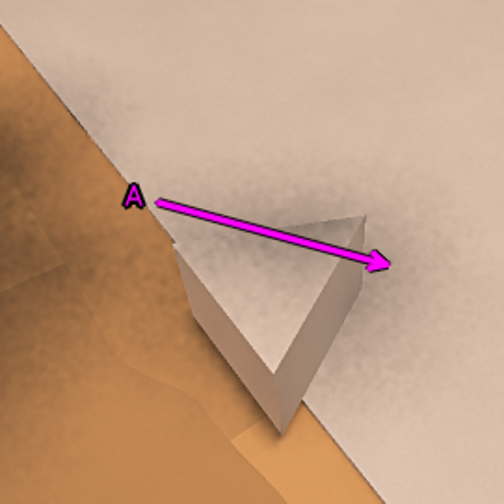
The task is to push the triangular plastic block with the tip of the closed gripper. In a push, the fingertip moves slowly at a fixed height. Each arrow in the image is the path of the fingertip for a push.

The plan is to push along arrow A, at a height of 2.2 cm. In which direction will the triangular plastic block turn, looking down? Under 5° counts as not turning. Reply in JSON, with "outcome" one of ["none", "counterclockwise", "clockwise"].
{"outcome": "clockwise"}
